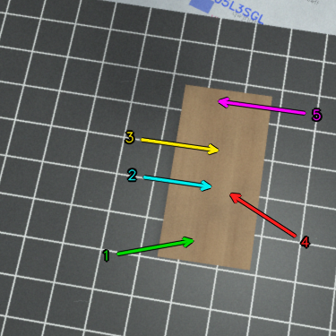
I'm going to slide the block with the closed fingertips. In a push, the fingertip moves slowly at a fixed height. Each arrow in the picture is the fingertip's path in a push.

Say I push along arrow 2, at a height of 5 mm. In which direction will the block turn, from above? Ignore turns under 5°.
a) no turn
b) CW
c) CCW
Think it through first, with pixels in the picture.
The push goes from (144, 177) to (209, 186).
In the picture, it goes mostly right.
The center of mass is at (216, 182). Projected to the push's height, it's at (215, 188).
The push's line passes through the center of mass.
Pushing right, through the center of mass, slides it with almost no turn.
Answer: a
